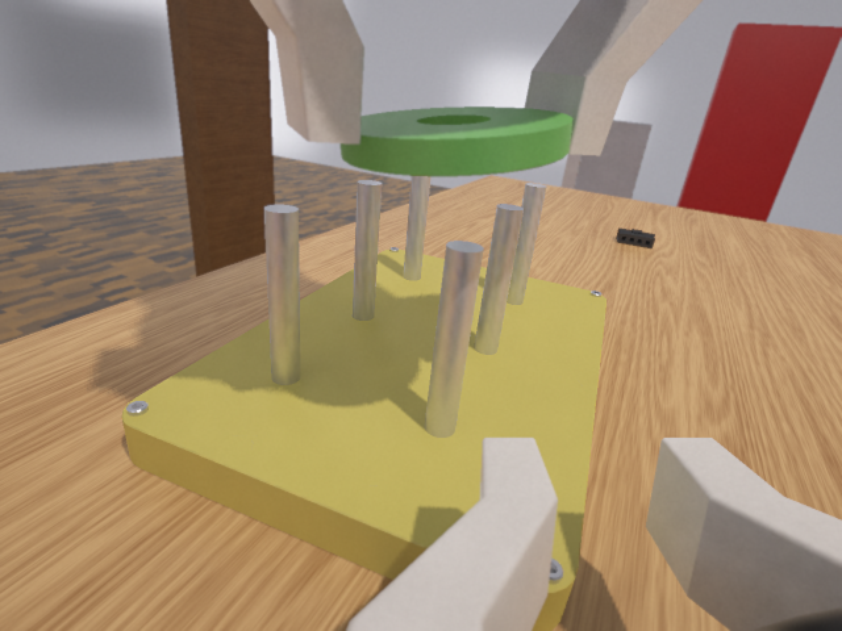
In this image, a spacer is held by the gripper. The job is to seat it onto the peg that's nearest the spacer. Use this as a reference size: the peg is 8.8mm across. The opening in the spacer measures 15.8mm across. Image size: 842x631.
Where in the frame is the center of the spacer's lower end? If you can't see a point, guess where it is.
(453, 150)
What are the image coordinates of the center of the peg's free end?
(465, 246)
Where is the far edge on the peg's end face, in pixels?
(465, 241)
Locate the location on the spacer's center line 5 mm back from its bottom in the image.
(453, 126)
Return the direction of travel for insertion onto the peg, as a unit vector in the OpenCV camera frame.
[-0.09, 0.90, 0.42]
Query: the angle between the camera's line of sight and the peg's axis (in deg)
73
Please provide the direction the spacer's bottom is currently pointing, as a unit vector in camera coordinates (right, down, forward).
[0.03, 0.88, 0.48]
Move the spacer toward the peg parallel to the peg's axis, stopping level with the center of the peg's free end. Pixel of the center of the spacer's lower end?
(442, 242)
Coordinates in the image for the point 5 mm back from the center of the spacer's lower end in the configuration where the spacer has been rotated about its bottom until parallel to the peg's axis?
(456, 126)
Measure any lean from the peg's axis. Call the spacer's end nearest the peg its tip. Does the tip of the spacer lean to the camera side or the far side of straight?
It leans to the far side, by 4°.
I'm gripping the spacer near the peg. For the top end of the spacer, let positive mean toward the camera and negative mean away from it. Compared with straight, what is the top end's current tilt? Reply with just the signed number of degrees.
4
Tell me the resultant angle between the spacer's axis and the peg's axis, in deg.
8
